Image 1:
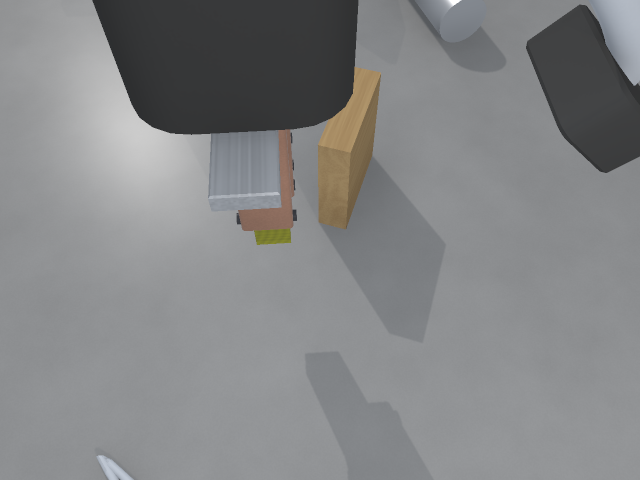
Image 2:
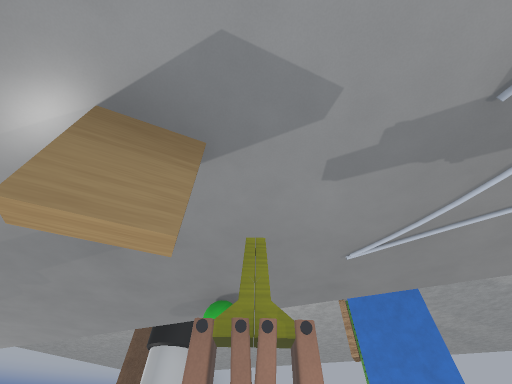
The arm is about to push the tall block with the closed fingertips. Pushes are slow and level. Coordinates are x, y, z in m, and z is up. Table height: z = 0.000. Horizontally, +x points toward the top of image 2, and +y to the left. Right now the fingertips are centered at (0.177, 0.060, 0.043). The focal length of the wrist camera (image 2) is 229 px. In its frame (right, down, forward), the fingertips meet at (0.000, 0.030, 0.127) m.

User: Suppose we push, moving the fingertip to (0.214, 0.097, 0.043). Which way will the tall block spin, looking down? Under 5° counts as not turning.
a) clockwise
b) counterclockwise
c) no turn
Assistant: b

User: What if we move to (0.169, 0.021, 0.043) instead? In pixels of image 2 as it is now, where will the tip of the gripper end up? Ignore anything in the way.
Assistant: (323, 254)

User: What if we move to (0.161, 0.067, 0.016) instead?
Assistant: (246, 224)

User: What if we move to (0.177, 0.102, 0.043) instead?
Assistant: (179, 245)

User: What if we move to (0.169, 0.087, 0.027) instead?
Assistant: (214, 230)

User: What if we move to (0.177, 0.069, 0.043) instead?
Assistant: (240, 245)

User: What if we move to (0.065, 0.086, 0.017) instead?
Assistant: (229, 286)

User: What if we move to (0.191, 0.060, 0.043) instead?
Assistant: (255, 231)
